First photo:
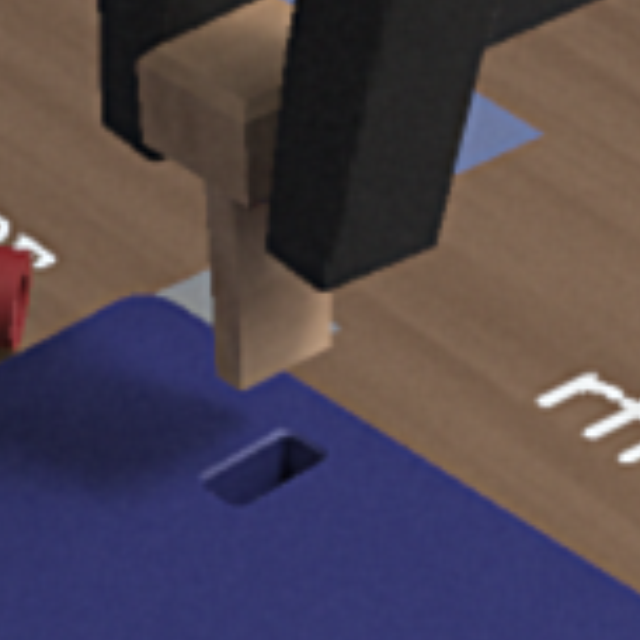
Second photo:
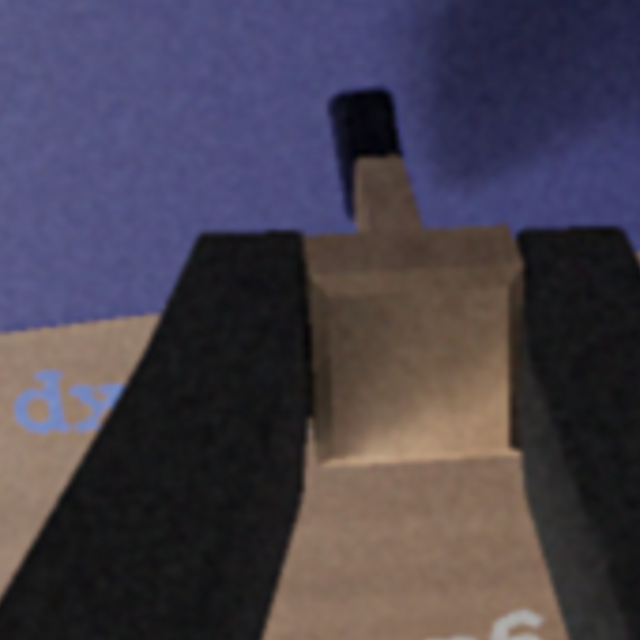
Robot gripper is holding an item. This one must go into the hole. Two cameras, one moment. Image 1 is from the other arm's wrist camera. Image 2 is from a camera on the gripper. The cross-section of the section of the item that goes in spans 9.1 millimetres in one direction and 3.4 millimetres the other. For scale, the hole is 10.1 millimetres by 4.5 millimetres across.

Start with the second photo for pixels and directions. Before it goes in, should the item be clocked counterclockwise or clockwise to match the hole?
counterclockwise
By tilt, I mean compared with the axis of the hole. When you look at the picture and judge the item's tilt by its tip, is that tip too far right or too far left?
The tip is too far left.
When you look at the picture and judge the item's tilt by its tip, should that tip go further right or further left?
The tip should go further right.
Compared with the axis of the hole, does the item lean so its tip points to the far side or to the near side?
Far side
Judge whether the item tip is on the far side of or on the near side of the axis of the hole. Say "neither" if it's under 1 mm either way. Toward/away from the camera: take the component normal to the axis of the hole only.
neither
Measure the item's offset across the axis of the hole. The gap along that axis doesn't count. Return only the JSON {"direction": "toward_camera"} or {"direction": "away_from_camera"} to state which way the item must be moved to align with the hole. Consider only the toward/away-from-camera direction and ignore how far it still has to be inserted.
{"direction": "toward_camera"}
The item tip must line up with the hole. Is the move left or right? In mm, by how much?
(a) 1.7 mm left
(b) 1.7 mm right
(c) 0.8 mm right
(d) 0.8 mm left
d
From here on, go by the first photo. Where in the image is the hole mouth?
(263, 467)
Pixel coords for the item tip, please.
(273, 359)
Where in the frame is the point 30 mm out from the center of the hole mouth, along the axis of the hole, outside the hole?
(296, 126)
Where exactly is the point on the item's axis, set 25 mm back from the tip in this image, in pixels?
(259, 58)
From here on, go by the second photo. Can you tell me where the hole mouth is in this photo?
(371, 155)
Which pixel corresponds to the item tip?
(380, 218)
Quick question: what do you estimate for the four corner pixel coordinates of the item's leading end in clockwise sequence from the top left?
(354, 158), (404, 156), (406, 277), (358, 279)
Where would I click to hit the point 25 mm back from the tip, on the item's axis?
(418, 367)
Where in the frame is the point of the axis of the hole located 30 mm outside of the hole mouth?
(364, 352)
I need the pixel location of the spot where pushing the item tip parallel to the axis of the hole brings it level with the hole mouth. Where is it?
(382, 164)
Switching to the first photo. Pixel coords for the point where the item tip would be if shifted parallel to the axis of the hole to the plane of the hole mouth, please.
(264, 459)
